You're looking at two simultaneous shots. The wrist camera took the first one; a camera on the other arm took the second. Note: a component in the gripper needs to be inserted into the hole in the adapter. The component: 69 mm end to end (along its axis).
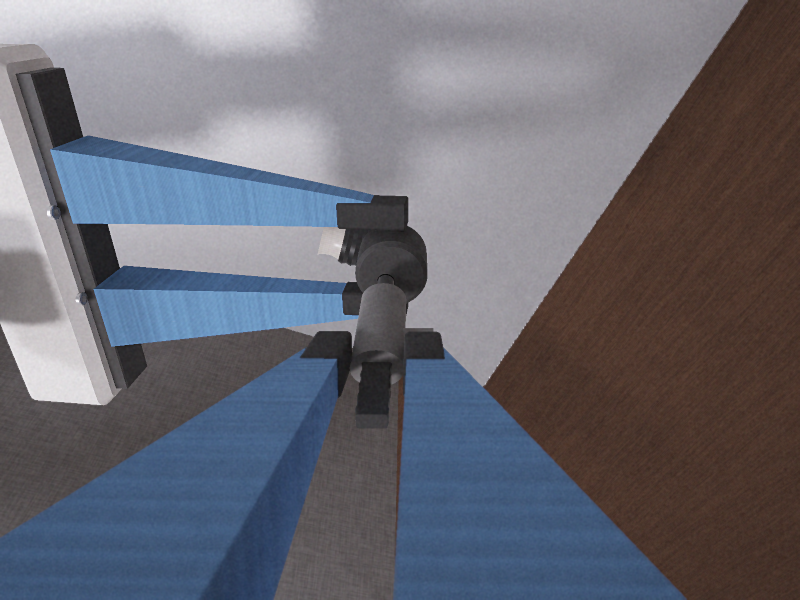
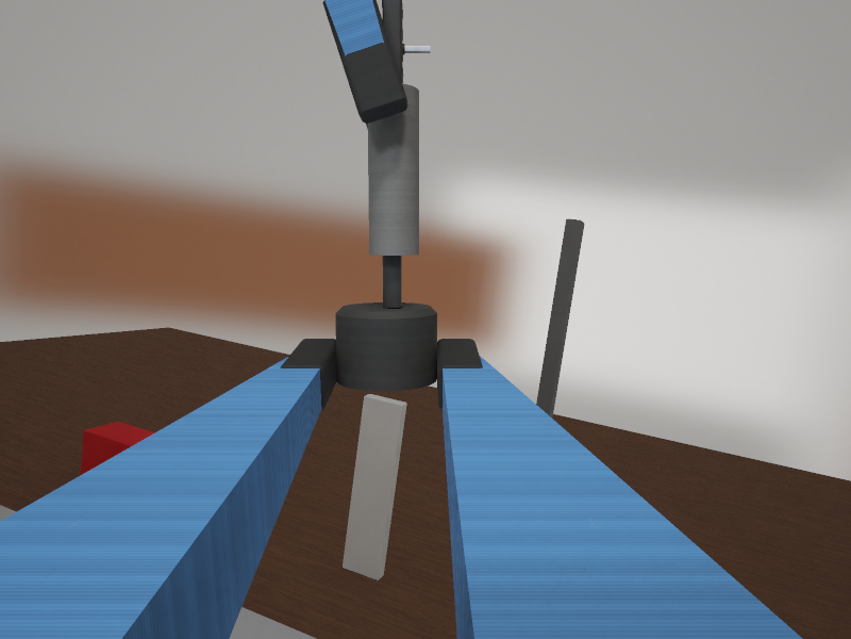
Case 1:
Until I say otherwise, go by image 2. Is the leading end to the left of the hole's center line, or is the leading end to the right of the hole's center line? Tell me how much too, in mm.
0.0 mm
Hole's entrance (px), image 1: (385, 281)
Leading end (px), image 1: (385, 282)
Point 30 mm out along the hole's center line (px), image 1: (380, 329)
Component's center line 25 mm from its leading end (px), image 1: (381, 320)
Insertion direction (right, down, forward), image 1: [0.02, -0.48, 0.87]
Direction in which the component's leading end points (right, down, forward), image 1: [0.02, -0.48, 0.87]
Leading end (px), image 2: (394, 306)
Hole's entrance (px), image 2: (394, 307)
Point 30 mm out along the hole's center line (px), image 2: (393, 178)
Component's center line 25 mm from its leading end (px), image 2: (393, 199)
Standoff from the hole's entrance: 0.1 mm
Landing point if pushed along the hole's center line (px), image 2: (394, 307)
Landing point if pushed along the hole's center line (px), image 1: (385, 281)
